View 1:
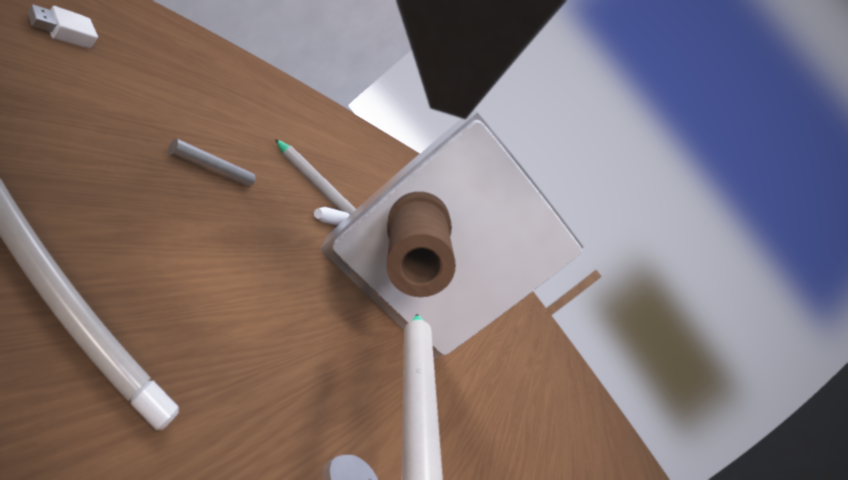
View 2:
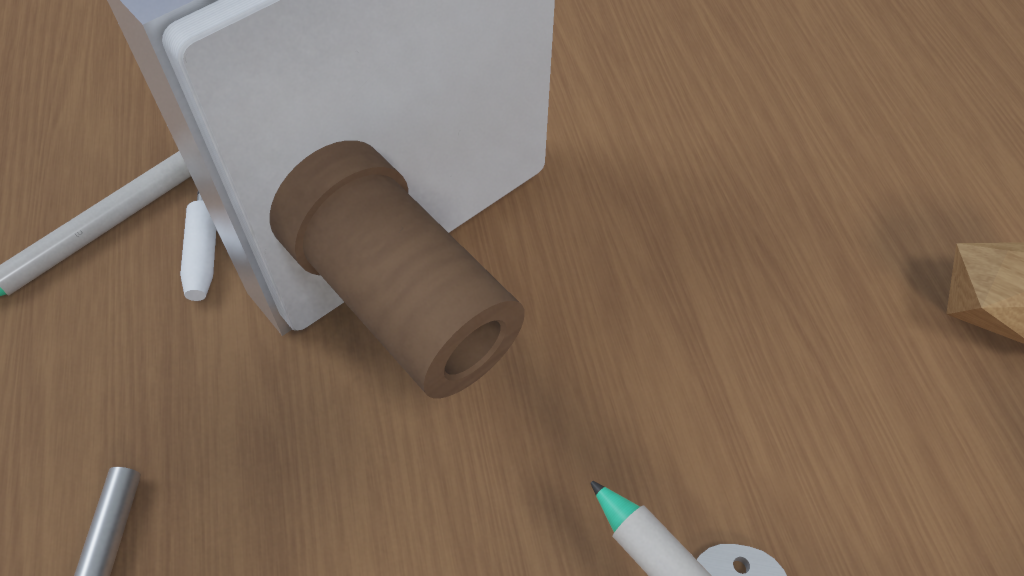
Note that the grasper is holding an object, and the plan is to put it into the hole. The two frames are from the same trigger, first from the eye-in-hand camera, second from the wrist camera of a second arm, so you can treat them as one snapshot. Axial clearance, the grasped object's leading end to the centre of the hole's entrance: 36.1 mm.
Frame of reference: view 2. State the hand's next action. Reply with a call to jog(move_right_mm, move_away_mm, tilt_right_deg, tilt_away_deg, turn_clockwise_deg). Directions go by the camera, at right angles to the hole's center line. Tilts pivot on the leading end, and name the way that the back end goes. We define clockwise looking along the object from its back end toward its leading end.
jog(1.3, -1.8, 0, 0, 0)
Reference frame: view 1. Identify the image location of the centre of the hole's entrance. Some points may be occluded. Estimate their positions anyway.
(421, 266)
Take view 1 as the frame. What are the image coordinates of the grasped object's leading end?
(417, 315)
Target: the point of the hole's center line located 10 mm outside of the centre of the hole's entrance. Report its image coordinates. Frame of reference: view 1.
(421, 277)
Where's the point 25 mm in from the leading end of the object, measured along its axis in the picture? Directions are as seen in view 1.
(418, 359)
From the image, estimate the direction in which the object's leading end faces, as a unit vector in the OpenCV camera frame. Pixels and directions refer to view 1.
[-0.03, -0.37, 0.93]
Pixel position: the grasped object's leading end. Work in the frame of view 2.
(591, 482)
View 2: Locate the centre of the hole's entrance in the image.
(475, 350)
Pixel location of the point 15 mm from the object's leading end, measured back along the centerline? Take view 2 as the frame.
(647, 541)
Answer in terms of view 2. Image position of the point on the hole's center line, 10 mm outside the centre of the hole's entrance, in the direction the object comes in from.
(506, 383)
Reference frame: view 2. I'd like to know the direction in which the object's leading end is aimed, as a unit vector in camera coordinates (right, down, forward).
[-0.65, -0.64, 0.42]
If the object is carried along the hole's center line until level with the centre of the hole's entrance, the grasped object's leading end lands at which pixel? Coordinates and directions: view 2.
(473, 357)
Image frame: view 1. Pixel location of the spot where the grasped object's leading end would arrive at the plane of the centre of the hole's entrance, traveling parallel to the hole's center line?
(416, 268)
